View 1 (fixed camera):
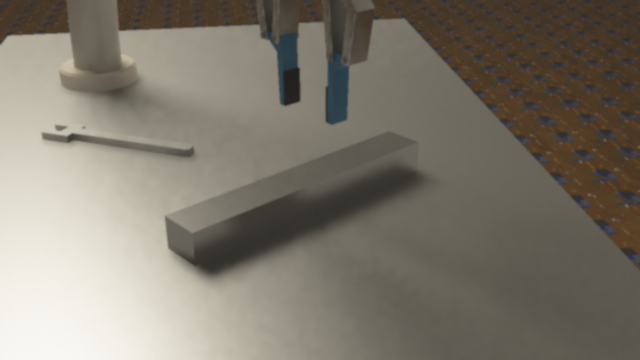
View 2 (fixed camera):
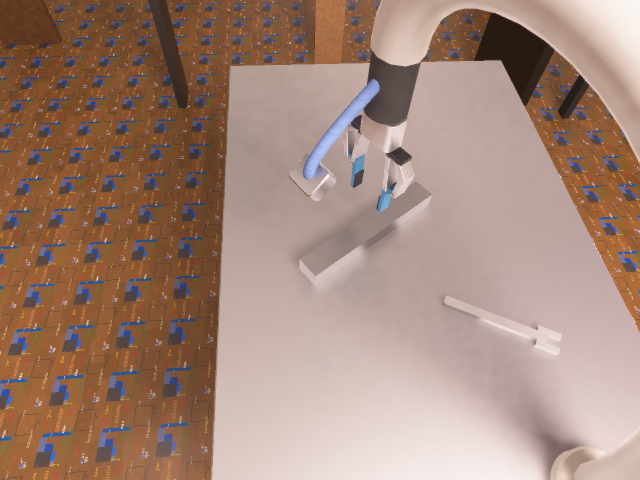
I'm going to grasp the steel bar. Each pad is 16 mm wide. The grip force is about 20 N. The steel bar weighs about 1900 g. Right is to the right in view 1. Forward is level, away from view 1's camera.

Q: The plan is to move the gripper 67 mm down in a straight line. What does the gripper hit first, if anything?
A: The steel bar
